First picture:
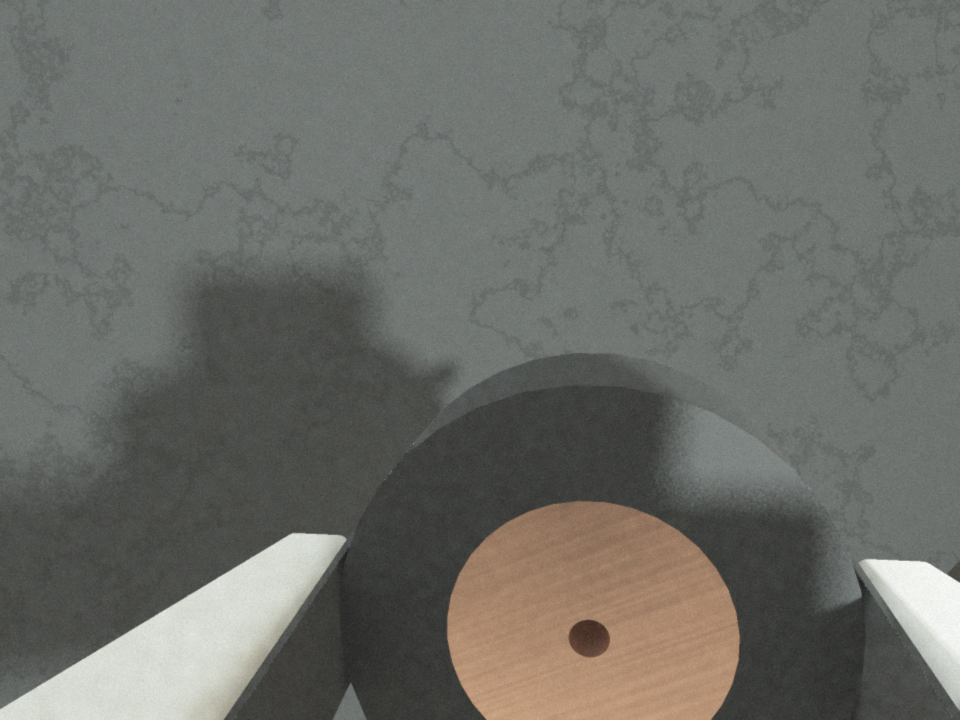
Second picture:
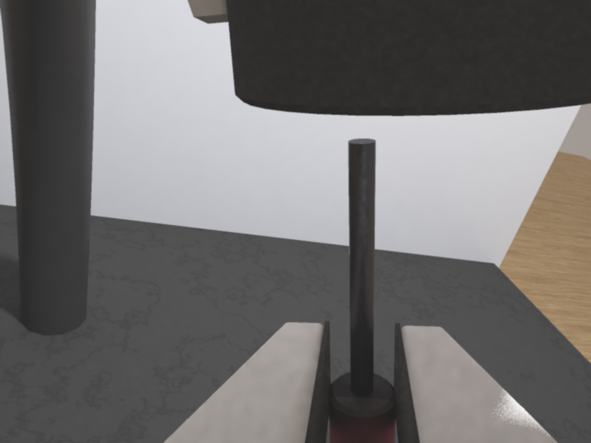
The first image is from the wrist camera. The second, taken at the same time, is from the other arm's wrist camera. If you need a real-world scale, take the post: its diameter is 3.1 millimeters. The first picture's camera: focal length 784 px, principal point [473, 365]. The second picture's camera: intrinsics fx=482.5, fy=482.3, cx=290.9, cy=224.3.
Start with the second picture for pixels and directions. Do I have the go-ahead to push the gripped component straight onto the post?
No. Move the gripped component 6.3 mm left and 4.4 mm to the near side. Then slide it straight on.
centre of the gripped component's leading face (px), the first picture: [590, 558]
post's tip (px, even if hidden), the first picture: [550, 591]
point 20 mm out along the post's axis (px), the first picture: [537, 700]
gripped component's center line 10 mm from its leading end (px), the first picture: [589, 606]
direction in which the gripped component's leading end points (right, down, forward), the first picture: [0.15, -0.18, 0.97]
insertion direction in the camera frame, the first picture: [0.15, -0.18, 0.97]
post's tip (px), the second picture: [361, 141]
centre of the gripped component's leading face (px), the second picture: [419, 88]
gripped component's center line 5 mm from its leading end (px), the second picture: [421, 42]
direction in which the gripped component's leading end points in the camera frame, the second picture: [0.05, 0.93, 0.36]
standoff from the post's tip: 5.1 mm
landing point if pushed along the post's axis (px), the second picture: [417, 132]
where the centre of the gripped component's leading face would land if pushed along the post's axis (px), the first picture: [590, 538]
